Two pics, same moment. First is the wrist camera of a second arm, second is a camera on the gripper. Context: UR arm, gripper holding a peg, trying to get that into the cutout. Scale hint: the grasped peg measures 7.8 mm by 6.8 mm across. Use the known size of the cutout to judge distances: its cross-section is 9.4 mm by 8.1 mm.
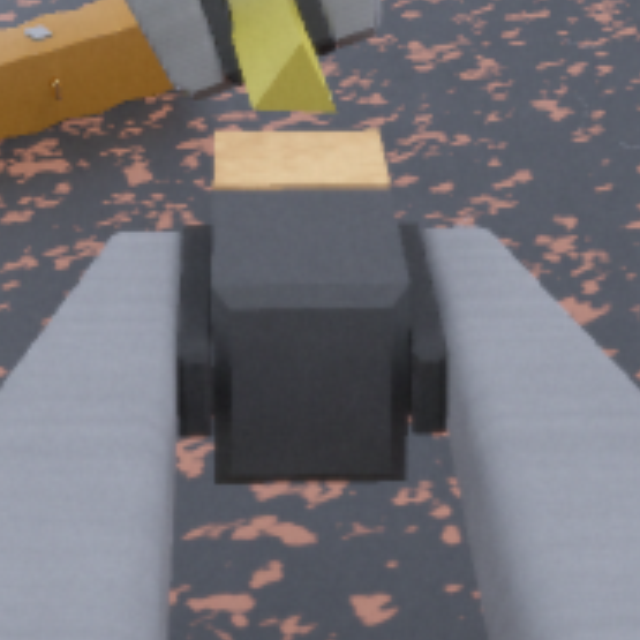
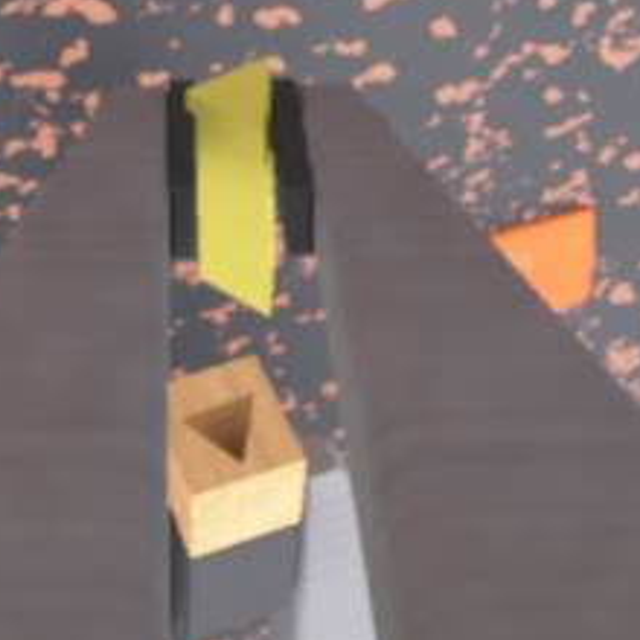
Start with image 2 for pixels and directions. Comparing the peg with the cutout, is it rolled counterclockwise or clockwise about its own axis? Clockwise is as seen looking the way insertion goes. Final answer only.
Counterclockwise

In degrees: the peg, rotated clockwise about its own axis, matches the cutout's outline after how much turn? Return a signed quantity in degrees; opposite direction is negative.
4.9
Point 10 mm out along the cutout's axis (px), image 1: (293, 177)
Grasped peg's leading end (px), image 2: (248, 279)
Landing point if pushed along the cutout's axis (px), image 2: (239, 439)
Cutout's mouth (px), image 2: (224, 423)
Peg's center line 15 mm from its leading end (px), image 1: (278, 33)
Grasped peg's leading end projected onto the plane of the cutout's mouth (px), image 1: (306, 188)
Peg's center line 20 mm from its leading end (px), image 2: (242, 161)
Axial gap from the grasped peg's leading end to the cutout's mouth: 28.2 mm
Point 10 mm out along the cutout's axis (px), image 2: (227, 371)

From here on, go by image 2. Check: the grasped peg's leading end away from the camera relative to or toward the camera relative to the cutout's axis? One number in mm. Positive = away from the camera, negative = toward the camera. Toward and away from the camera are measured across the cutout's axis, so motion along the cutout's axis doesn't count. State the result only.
-1.9

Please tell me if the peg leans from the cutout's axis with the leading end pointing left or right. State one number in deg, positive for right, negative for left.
3.1

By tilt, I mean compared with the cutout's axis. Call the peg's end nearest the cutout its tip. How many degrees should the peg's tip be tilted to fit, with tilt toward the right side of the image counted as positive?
-3.1°

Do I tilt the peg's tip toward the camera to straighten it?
Yes.

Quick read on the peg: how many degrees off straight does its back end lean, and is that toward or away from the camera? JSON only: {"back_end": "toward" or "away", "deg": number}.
{"back_end": "toward", "deg": 6.2}
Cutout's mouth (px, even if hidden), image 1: (297, 217)
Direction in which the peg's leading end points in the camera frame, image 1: [0.12, 0.43, -0.89]
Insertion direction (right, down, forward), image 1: [0.03, 0.37, -0.93]

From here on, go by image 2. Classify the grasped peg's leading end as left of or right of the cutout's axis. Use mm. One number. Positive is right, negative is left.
1.7

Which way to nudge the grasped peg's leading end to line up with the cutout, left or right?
Left
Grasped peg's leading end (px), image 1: (297, 88)
